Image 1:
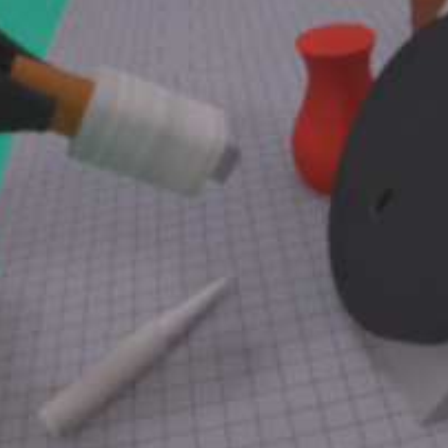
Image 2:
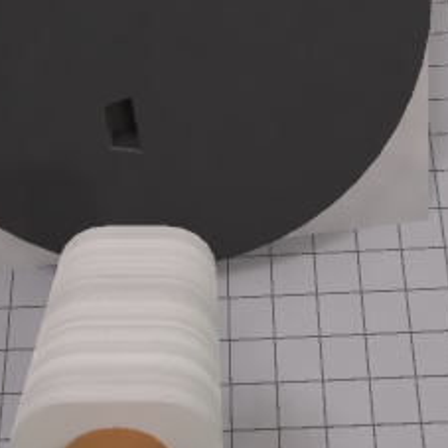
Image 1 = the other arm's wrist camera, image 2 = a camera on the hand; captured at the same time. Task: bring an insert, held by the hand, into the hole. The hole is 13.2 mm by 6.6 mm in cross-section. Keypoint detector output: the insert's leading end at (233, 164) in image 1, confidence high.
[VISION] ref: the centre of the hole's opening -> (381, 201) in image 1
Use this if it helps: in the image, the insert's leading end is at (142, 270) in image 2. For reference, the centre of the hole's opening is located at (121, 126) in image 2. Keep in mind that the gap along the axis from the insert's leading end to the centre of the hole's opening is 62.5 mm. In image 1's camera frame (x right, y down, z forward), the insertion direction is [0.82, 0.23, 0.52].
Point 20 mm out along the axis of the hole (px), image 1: (336, 186)
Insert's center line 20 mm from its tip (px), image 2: (134, 337)
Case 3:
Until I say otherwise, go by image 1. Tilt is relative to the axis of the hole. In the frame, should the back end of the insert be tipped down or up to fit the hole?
down
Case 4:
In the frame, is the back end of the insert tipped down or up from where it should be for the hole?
up
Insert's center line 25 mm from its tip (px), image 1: (163, 139)
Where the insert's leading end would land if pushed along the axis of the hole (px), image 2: (151, 123)
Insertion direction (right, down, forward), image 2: [-0.06, -0.49, 0.87]
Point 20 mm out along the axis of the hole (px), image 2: (116, 164)
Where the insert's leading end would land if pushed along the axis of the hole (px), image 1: (387, 212)
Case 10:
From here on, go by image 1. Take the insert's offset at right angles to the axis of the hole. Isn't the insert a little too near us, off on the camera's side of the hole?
Yes
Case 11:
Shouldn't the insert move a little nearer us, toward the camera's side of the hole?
No
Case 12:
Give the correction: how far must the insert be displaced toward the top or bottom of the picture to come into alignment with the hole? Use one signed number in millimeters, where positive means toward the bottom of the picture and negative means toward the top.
-3.2 mm
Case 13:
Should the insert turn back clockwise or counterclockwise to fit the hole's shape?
counterclockwise
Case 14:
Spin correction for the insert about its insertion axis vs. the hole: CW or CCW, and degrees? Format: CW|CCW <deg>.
CCW 7
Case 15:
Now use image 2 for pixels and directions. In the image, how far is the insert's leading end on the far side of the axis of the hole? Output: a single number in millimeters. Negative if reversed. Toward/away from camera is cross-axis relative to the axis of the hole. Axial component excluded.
-1.4
